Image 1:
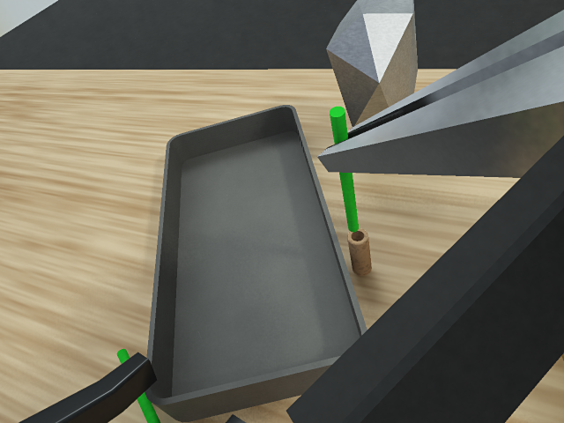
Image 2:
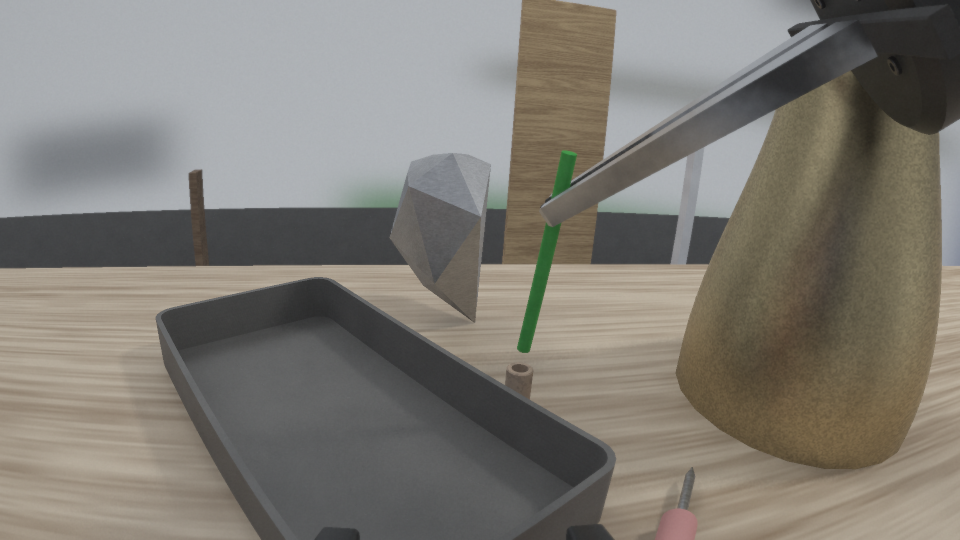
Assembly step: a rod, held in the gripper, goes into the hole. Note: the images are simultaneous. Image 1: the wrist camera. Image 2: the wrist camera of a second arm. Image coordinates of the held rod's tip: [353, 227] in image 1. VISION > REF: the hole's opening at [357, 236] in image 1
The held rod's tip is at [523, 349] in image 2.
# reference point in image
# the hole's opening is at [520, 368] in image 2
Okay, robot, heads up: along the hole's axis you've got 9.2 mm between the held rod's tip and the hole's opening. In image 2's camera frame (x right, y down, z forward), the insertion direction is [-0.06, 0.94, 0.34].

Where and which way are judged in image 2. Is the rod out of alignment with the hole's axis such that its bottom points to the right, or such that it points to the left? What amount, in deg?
Left, 6.3°
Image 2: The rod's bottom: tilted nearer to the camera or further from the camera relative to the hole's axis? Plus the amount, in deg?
Further, 7.4°
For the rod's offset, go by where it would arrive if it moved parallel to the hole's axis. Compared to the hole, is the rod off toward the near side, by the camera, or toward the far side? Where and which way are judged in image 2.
Toward the near side, 3 mm.
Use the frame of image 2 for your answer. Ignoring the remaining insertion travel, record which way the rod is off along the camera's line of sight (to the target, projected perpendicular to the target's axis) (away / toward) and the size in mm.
Toward, 3 mm
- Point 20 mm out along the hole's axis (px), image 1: [353, 207]
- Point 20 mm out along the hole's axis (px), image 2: [525, 317]
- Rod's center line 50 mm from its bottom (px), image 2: [555, 215]
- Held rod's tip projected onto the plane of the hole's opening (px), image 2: [520, 371]
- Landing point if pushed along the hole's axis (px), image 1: [355, 240]
